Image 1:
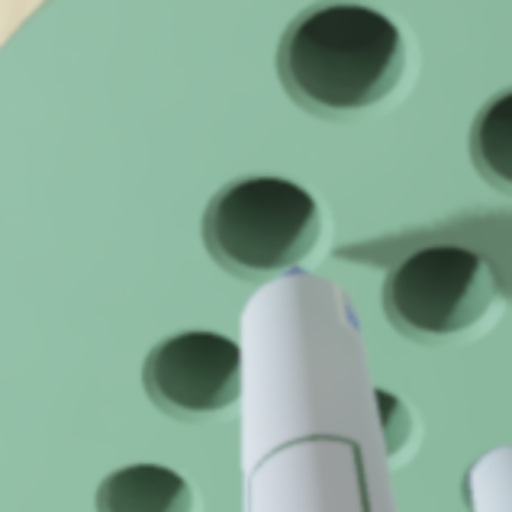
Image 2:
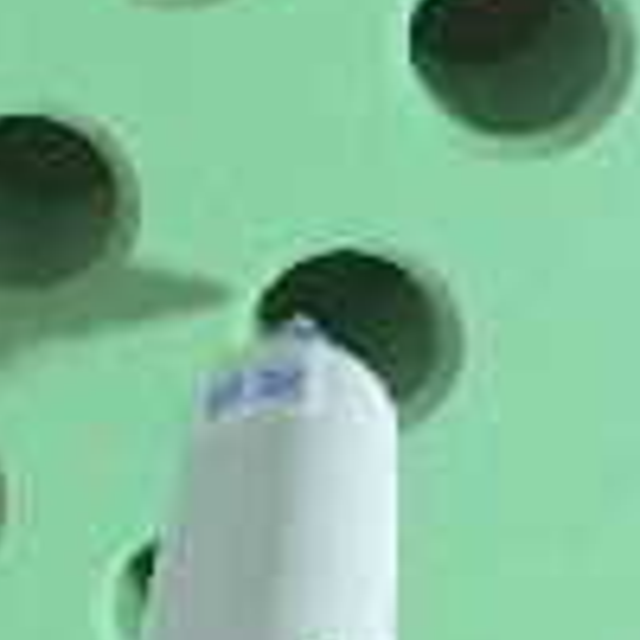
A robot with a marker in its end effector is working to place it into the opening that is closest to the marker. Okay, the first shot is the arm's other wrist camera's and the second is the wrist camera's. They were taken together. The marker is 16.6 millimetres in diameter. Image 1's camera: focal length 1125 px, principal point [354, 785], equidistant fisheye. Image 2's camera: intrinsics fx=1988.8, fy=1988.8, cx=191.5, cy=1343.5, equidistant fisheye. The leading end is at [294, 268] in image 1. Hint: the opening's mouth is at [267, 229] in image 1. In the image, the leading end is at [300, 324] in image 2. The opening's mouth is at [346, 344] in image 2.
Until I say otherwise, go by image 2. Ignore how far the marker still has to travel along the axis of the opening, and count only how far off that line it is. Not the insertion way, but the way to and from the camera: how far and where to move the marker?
5 mm farther from the camera
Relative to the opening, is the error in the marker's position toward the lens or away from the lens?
Toward the lens
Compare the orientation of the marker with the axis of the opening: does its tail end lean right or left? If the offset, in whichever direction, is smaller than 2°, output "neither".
Left
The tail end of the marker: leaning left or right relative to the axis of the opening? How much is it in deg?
Left, 4°
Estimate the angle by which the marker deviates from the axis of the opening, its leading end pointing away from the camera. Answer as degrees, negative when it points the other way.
-4
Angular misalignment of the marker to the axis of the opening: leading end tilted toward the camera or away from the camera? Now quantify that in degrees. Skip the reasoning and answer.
Toward, 4°
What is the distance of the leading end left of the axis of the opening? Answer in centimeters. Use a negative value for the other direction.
0.4
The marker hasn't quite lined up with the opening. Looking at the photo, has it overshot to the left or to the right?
It has overshot to the left.
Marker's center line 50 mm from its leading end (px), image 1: [311, 427]
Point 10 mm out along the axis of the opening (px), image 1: [264, 256]
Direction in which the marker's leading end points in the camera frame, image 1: [-0.08, -0.76, 0.65]
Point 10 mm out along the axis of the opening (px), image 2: [351, 382]
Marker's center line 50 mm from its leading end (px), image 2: [269, 621]
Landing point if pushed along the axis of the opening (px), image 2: [298, 301]
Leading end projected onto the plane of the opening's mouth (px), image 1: [295, 250]
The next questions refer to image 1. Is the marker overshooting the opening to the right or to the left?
right
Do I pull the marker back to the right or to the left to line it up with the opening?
left
